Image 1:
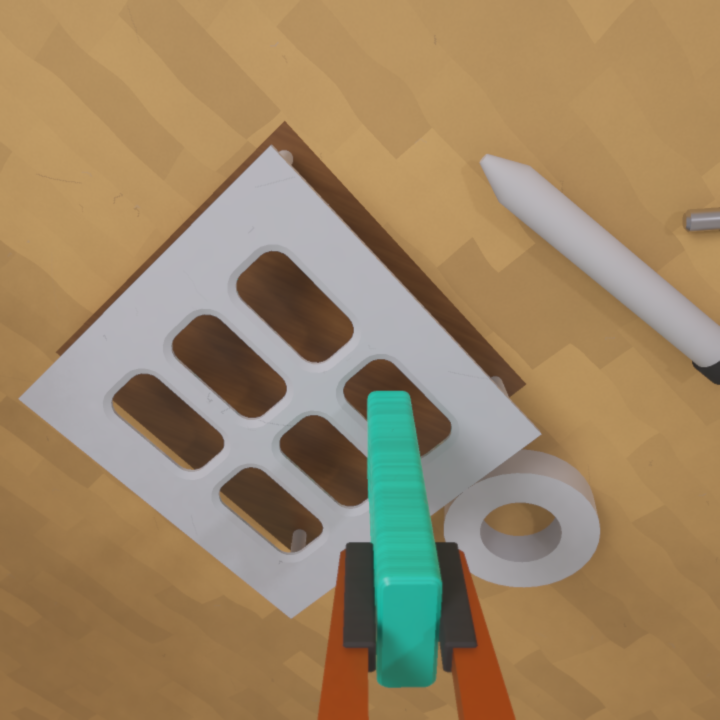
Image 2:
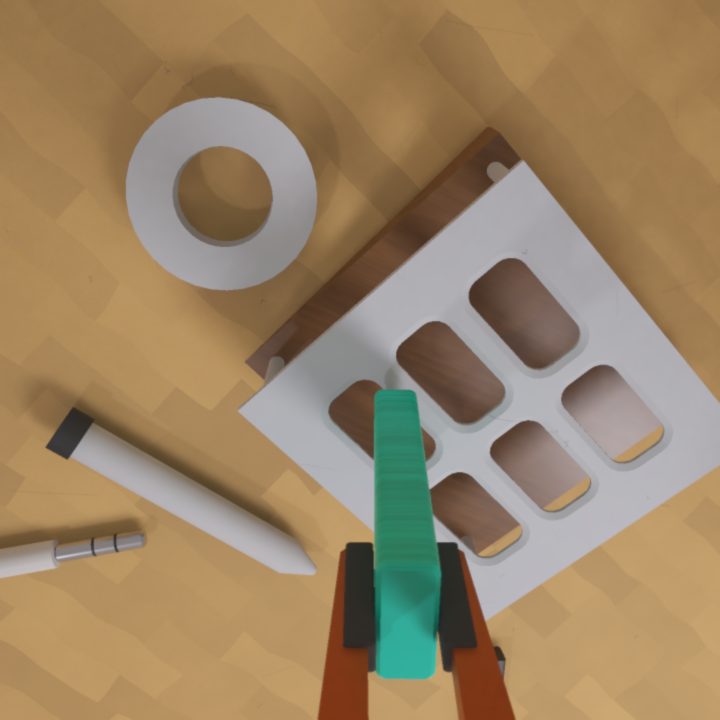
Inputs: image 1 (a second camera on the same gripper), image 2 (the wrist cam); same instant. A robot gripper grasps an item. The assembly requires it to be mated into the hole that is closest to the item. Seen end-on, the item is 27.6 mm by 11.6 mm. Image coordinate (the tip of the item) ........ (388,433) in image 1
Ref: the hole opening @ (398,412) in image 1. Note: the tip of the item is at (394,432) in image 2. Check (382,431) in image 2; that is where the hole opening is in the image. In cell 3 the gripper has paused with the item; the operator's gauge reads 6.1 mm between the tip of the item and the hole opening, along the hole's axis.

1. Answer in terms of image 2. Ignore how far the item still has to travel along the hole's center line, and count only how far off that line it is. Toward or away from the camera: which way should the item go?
Away from the camera
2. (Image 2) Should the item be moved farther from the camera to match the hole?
Yes
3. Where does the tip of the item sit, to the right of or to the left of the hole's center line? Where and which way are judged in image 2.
Right
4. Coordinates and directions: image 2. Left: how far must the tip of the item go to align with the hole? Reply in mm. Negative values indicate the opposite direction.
3.4
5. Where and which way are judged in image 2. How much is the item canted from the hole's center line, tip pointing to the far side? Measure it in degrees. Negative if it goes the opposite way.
1
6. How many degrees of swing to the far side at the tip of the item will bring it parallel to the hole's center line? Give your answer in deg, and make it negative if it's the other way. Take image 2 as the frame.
-1
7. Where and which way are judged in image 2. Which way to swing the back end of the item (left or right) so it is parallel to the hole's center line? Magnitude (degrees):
Right, 1°
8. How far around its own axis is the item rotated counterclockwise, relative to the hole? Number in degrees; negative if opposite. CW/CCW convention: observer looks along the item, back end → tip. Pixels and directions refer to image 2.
-43
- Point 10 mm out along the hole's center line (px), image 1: (399,429)
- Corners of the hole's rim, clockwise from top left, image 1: (334,392), (382,353), (460,432), (413,468)
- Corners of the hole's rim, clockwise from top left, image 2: (320,412), (366,374), (444,450), (398,485)
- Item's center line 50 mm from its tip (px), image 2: (401,543)
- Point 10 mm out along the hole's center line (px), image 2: (384,449)
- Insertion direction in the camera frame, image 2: [0.00, -0.41, 0.91]
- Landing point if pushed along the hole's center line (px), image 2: (393,421)
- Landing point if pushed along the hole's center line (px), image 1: (387,422)
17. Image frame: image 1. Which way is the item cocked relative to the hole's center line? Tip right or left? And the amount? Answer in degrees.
Left, 1°
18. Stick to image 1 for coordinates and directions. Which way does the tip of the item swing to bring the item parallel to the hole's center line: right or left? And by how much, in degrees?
Right, 1°
